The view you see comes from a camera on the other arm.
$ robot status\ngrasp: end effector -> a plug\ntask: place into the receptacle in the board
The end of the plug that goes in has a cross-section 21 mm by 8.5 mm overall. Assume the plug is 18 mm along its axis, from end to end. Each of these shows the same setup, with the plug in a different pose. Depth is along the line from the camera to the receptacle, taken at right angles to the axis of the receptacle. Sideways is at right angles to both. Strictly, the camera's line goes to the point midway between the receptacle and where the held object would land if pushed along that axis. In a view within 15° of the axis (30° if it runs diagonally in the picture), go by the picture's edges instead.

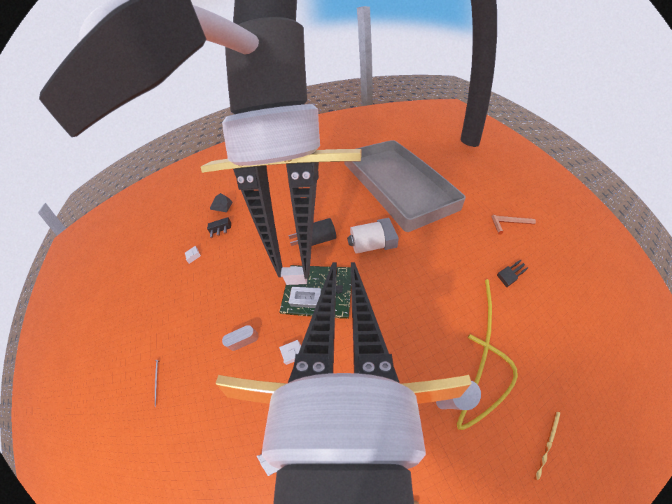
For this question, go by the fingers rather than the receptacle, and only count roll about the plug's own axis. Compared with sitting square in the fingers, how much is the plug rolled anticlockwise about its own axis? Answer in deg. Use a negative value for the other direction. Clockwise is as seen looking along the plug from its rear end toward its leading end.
6

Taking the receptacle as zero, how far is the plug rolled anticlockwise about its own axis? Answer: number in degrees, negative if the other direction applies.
6
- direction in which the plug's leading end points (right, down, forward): [0.06, 0.60, 0.79]

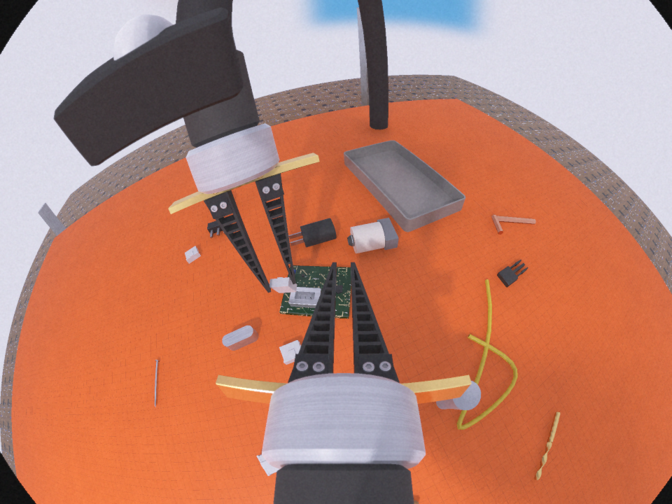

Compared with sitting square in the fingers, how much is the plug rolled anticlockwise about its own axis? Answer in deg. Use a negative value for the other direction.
-24

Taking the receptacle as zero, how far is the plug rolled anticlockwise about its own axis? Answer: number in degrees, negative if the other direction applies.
1
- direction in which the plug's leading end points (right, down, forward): [0.33, 0.46, 0.83]

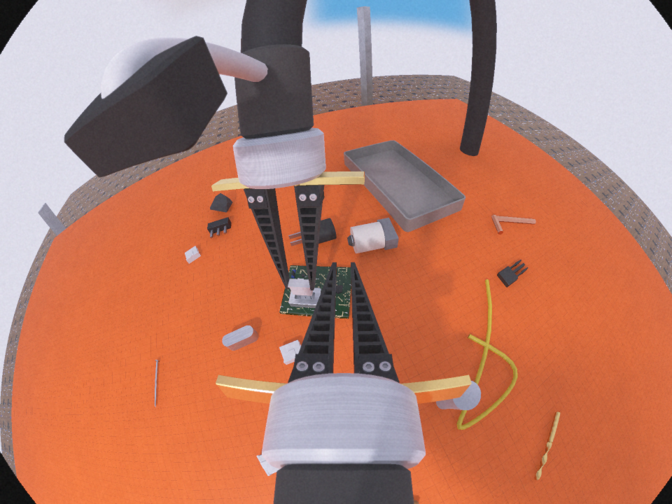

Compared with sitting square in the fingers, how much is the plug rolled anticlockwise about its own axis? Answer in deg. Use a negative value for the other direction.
0

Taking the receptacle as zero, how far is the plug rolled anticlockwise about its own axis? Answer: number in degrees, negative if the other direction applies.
0
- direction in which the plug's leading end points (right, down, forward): [0.07, 0.61, 0.79]

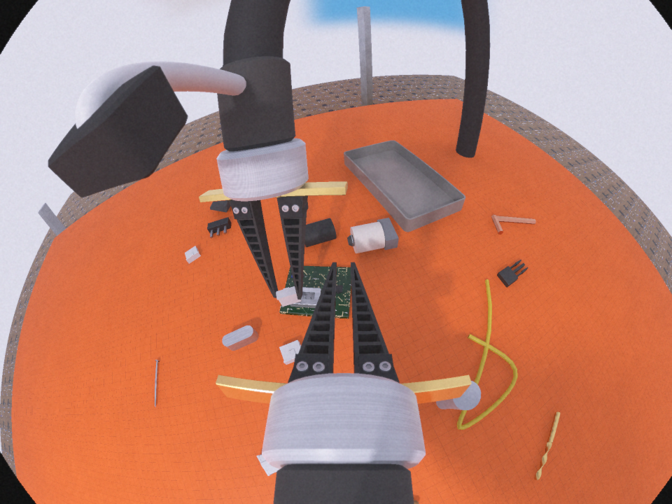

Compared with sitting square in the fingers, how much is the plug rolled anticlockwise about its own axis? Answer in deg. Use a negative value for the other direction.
22

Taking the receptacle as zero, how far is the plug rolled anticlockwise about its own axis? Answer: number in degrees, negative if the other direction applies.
22
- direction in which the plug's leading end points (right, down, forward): [0.07, 0.63, 0.77]

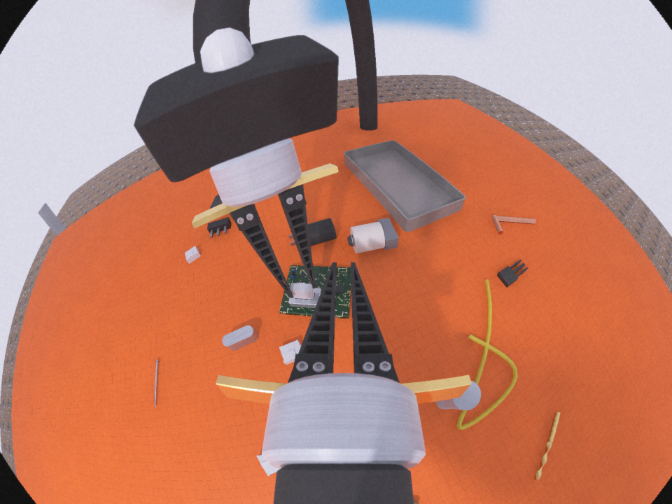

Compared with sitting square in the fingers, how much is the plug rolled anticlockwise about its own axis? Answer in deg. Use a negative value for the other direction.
-30

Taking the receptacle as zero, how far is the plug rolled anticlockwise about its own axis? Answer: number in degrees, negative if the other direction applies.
0
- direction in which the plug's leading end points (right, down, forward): [0.06, 0.61, 0.79]

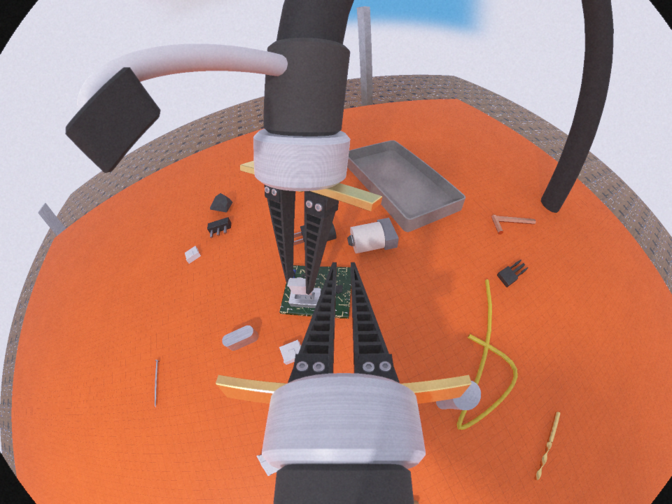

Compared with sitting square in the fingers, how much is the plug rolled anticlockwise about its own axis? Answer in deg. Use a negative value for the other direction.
26

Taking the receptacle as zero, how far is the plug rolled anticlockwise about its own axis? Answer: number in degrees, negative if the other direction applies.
0
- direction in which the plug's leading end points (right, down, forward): [0.07, 0.61, 0.79]

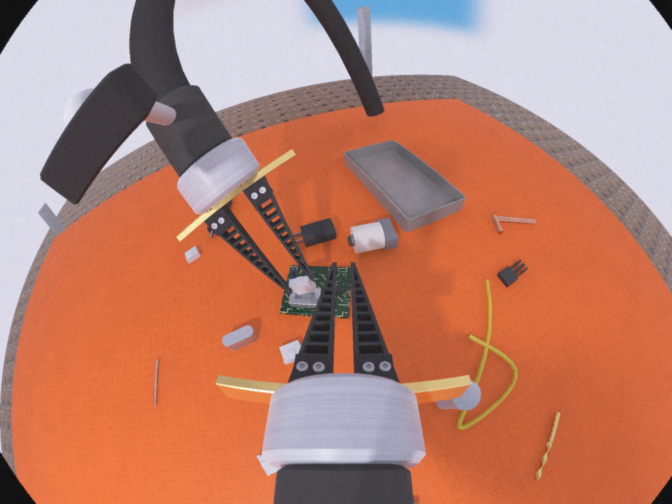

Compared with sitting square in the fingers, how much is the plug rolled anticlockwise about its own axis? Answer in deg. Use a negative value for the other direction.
-24

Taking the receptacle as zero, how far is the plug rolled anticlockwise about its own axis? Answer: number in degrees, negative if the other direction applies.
5
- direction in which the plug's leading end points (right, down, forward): [0.38, 0.57, 0.73]

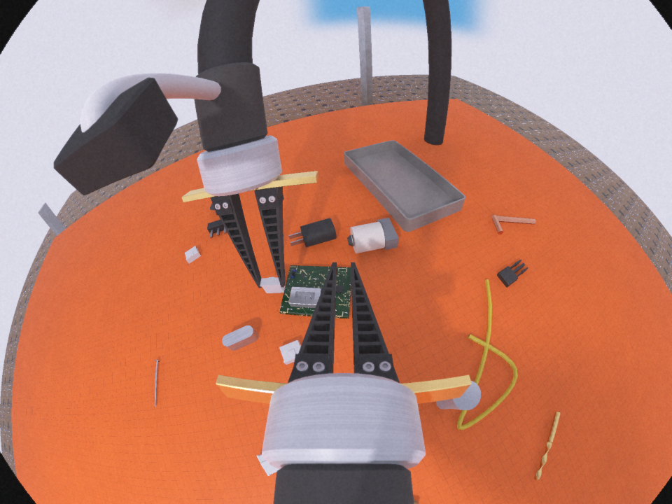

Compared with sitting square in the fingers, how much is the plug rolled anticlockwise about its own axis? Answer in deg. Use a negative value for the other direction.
0

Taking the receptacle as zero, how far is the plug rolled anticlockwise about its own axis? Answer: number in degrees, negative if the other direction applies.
7
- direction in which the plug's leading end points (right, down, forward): [0.08, 0.61, 0.79]
